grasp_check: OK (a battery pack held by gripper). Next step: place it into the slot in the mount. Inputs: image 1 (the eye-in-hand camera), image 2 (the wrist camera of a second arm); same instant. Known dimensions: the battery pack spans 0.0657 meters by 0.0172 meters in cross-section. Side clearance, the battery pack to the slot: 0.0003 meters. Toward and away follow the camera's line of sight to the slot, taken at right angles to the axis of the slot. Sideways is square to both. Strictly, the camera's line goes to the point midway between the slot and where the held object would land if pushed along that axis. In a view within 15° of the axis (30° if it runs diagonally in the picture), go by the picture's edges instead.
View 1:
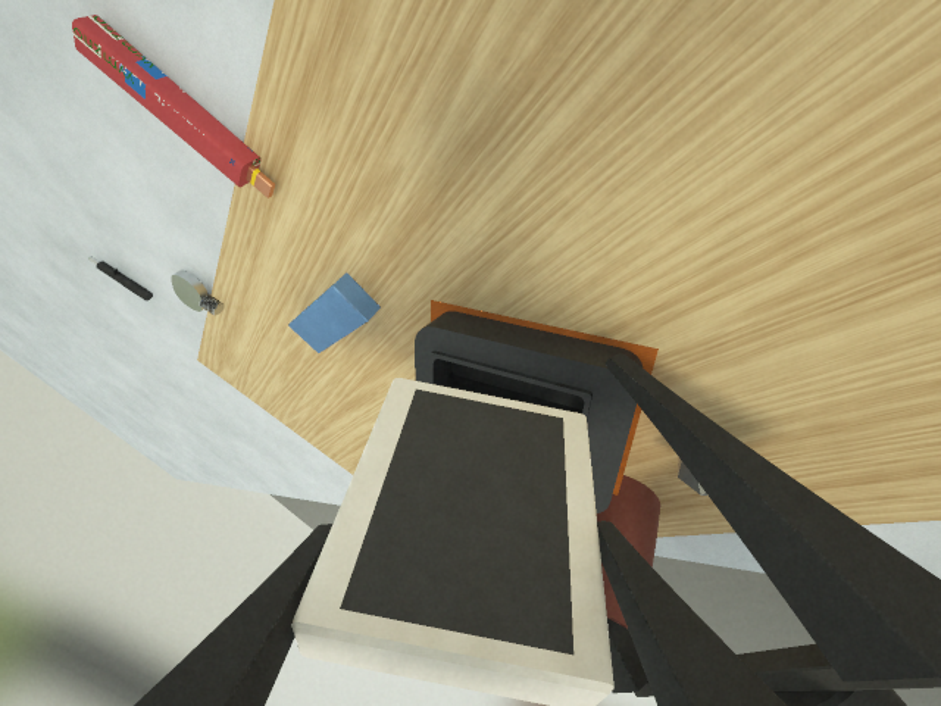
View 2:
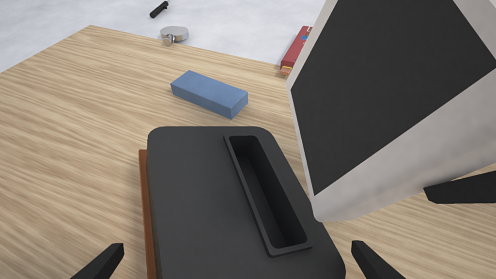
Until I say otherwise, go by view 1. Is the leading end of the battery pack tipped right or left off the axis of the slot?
Left
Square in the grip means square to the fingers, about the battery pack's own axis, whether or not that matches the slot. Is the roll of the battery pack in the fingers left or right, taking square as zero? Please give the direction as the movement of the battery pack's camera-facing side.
Right
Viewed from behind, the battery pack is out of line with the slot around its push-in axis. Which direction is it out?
Clockwise
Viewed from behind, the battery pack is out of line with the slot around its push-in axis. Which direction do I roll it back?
Counterclockwise
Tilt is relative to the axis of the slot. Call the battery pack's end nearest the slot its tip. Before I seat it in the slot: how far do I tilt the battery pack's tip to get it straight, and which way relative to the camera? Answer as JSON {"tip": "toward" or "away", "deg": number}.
{"tip": "away", "deg": 2}
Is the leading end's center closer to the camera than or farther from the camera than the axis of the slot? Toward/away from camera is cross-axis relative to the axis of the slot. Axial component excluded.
Closer
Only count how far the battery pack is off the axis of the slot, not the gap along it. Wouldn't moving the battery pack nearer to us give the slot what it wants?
No
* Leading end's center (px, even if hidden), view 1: [486, 410]
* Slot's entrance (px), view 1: [503, 394]
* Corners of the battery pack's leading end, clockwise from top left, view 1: [397, 377], [583, 414], [570, 442], [396, 407]
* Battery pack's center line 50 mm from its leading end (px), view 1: [466, 551]
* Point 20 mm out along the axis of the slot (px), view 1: [484, 420]
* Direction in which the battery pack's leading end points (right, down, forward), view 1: [0.12, -0.61, 0.78]
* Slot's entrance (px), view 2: [263, 181]
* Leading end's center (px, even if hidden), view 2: [315, 143]
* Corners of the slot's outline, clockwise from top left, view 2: [227, 135], [256, 135], [309, 241], [273, 250]
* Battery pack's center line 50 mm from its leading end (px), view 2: [394, 56]
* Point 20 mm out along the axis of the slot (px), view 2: [277, 153]
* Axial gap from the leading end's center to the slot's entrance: 30 mm
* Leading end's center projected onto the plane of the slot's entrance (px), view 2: [288, 186]
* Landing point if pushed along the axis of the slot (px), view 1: [516, 371]
